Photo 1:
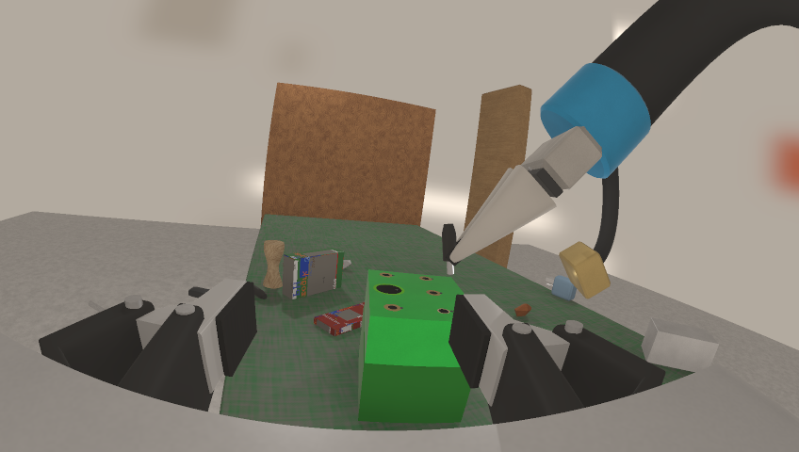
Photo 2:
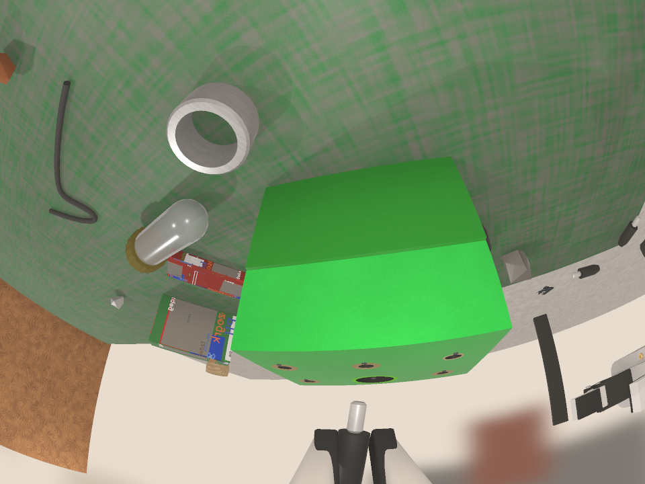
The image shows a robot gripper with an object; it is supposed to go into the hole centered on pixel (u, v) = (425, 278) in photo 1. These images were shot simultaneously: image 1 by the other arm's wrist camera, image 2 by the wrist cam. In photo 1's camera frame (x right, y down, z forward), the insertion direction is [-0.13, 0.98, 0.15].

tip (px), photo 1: (450, 274)
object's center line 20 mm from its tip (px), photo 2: (350, 455)
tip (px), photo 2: (359, 401)
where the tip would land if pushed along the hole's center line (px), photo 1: (447, 293)
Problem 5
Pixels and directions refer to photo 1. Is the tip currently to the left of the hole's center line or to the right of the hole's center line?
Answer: right
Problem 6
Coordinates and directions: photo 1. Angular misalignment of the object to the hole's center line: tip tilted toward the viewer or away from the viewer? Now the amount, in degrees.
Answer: 6 degrees toward
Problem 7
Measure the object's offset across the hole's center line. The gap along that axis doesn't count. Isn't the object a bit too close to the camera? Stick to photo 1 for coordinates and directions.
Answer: Yes
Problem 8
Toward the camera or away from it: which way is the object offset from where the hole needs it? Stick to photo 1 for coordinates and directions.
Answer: Toward
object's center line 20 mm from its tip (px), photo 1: (449, 248)
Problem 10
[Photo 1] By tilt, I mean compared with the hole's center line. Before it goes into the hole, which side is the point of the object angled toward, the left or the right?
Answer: It's angled toward the right.
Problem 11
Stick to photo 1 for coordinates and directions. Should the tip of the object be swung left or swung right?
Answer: It should be swung left.
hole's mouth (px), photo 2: (284, 367)
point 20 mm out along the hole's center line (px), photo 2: (280, 413)
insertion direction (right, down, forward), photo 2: [0.04, -0.79, 0.61]
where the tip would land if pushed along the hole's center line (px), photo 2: (359, 359)
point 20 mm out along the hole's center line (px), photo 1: (429, 256)
